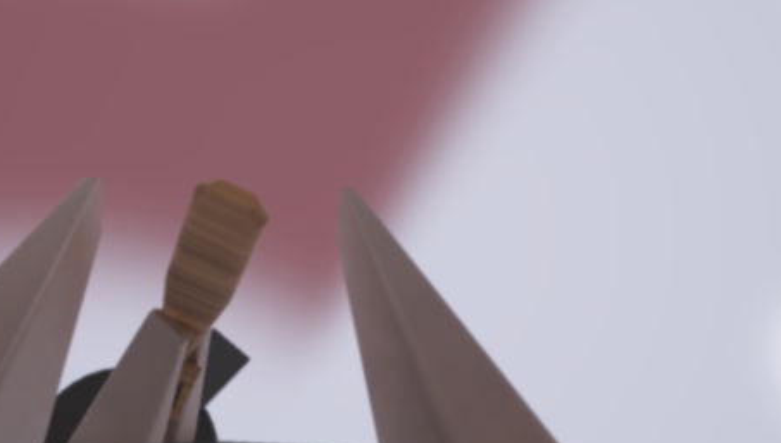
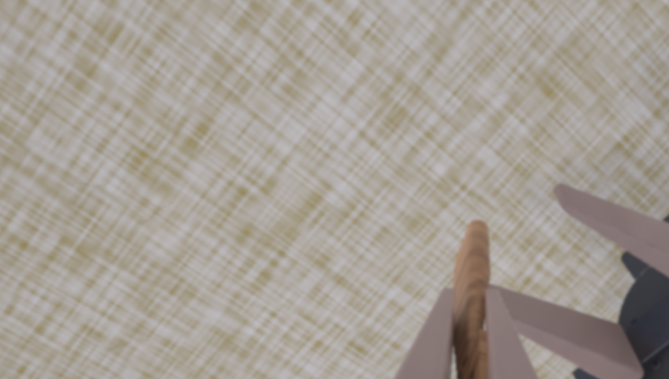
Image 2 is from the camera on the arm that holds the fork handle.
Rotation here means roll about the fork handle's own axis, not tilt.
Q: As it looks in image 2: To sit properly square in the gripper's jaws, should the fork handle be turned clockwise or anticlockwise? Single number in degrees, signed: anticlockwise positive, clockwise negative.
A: +18.4
